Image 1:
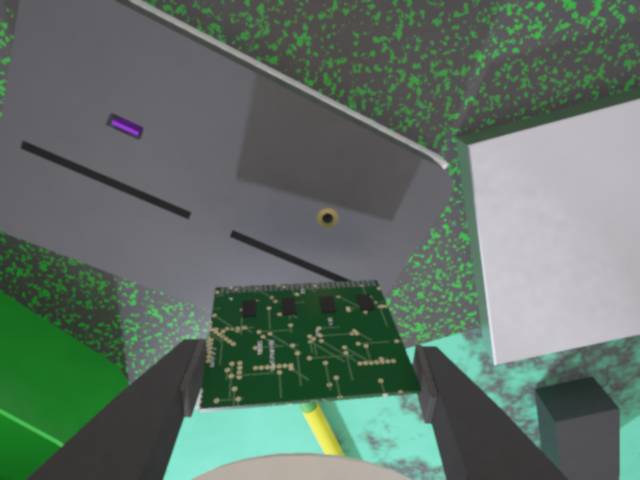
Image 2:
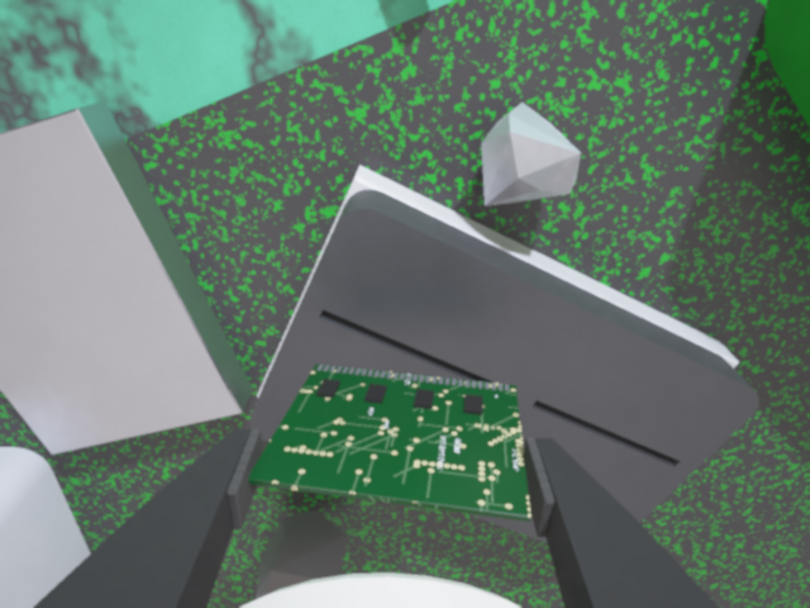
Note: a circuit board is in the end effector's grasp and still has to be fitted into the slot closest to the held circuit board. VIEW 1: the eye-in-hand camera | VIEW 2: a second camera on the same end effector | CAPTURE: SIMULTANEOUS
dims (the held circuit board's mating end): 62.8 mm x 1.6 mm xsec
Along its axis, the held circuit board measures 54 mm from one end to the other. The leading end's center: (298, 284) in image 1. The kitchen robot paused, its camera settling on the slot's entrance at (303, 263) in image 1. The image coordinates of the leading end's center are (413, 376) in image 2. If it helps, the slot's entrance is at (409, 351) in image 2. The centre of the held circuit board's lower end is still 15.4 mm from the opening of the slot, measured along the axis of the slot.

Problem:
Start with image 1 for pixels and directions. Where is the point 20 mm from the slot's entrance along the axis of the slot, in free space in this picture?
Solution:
(301, 289)
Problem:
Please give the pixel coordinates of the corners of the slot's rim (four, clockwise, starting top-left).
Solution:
(232, 229), (372, 289), (368, 295), (229, 236)
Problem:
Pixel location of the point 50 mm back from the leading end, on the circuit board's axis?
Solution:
(313, 390)
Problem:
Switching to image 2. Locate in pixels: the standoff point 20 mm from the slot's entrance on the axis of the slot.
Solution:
(408, 387)
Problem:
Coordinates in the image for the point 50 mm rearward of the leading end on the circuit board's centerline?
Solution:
(387, 488)
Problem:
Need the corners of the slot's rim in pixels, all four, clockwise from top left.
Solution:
(322, 309), (494, 382), (489, 389), (318, 317)
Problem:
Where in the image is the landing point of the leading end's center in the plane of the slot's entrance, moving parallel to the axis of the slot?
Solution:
(413, 349)
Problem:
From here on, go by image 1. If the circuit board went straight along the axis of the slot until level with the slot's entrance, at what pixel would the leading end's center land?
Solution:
(299, 265)
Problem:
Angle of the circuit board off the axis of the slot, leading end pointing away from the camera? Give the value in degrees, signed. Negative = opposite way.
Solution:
-5
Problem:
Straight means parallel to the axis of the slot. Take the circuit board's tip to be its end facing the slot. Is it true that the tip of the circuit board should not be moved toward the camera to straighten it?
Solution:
Yes
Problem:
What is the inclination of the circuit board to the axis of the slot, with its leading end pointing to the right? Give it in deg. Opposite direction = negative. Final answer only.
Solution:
-7
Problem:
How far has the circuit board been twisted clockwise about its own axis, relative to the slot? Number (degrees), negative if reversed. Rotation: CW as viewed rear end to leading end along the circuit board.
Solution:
-24
